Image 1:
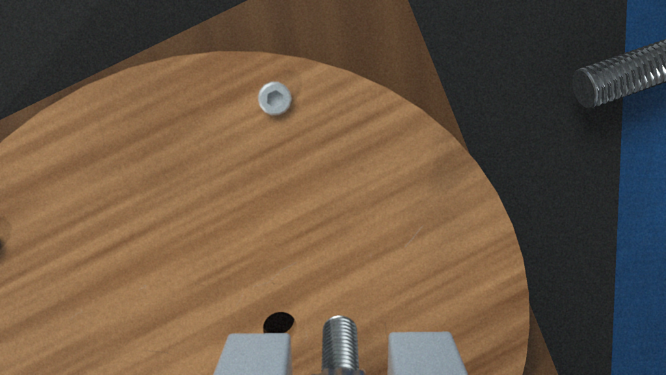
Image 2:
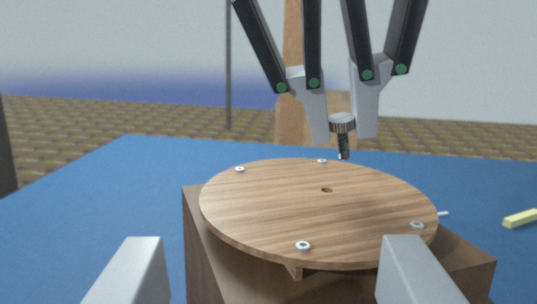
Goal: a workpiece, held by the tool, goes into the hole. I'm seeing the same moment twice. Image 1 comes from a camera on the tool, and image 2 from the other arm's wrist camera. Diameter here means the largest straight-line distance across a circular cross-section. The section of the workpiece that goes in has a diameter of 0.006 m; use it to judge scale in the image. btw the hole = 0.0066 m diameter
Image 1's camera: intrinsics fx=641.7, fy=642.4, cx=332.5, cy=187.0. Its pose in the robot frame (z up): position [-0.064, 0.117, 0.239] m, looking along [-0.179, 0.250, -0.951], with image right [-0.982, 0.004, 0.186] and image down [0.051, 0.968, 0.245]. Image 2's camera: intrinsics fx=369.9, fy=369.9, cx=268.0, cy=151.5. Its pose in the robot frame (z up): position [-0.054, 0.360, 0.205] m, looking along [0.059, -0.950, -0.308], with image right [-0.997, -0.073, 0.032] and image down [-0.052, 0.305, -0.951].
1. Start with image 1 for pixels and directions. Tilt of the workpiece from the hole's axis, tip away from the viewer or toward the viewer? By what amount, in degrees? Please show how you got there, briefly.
Tip at [339, 329]
10 mm back along its center line: [340, 368]
If it were straight, that would be at [352, 358]
The difference has a component of 6.3 px away from the viewer
At about 5.68 px/mm, that's 6.3 / 5.68 = 1.1 mm
Its tail end leans asin(1.1 / 10) = 6° that way, so its tip points toward the viewer
=> 6 degrees toward

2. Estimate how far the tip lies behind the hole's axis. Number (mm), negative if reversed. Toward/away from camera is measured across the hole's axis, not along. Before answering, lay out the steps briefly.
Image 1: tip at [339, 329], hole at [279, 327]
Image 2: tip at [344, 158], hole at [327, 190]
Let g be the gap along the axis, d the offset away from image 1's camera, and s the offset to the right in image 1
s ≈ 10.2 mm
In image 1 it looks 2.8 mm out along the axis: 0.46 g + 0.89 d - 0.08 s = 2.8
In image 2 it looks 18.1 mm out along the axis: 0.92 g - 0.37 d + 0.15 s = 18.1
Solving: g = 16.3 mm, d = -4.3 mm
=> -4.3

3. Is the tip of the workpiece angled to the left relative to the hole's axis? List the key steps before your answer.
Tip at [339, 329]
10 mm back along its center line: [340, 368]
If it were straight, that would be at [352, 358]
The difference has a component of 14.6 px to the left
At about 6.47 px/mm, that's 14.6 / 6.47 = 2.3 mm
Its tail end leans asin(2.3 / 10) = 13° that way, so its tip points to the right
=> no

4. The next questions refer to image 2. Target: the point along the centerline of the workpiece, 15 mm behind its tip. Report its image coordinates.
[342, 133]

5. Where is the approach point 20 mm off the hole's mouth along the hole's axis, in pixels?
[330, 154]

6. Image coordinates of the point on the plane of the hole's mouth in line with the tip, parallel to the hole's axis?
[341, 186]

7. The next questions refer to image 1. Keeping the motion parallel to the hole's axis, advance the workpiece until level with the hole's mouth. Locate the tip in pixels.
[323, 290]

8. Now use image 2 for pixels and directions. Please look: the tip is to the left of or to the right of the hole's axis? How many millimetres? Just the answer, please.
7.6 mm right

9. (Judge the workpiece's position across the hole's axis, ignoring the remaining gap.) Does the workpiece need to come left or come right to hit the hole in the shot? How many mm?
Left, 7.6 mm

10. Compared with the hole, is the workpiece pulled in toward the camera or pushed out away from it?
Pushed out

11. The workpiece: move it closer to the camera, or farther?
Closer

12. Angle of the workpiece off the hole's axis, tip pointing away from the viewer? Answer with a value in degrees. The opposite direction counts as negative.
+11

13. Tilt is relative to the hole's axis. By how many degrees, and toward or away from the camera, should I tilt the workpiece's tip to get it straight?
11 degrees, toward the camera.
